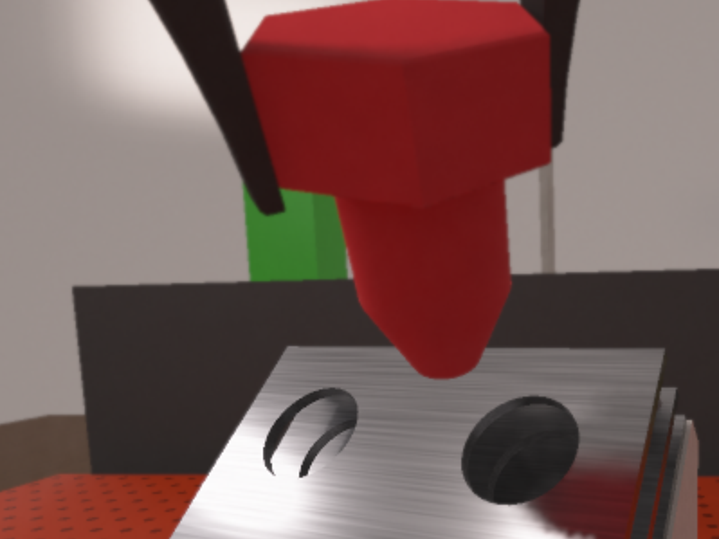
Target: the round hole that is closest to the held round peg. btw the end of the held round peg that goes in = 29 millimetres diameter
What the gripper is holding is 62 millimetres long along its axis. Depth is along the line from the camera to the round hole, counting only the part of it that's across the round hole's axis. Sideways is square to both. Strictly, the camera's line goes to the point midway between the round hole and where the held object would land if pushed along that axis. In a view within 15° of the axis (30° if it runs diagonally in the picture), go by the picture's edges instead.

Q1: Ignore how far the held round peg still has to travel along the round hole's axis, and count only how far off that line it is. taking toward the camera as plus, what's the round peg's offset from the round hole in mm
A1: -5.3 mm
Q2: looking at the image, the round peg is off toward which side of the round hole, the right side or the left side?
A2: the left side
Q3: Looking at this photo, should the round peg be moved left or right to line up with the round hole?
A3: It should be moved right.
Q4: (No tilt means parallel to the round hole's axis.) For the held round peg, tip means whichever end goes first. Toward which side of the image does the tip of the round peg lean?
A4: Left
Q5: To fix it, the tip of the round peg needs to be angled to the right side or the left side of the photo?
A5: It needs to be angled to the right side.
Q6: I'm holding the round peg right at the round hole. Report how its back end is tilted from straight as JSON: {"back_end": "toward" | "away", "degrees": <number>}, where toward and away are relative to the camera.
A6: {"back_end": "away", "degrees": 2}
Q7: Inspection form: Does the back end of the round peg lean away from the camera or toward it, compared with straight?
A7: The back end leans 2° away from the camera.
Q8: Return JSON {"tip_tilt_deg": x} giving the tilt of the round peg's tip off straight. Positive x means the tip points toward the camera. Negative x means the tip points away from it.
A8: {"tip_tilt_deg": 2}
